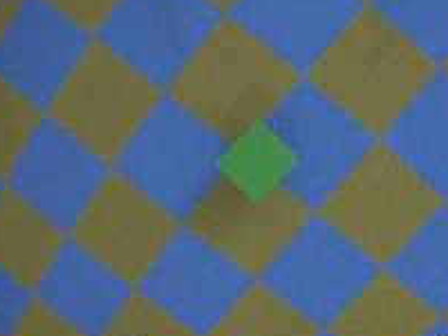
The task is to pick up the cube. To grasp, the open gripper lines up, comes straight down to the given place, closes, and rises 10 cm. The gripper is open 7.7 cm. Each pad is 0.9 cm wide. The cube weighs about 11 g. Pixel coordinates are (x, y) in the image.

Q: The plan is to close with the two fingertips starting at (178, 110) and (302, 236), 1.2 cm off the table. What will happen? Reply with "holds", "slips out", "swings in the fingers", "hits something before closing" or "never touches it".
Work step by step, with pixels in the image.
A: Way in: clear.
The fingers overlap it by 1.1 cm from their tips.
Width at the pads: 2.3 cm
Once gripped, the pads press on it head-on.
Weight: about 11 g
Center of mass: (257, 159), 1.0 cm horizontally from the middle of where it's gripped
The pads can hold that.
Answer: holds
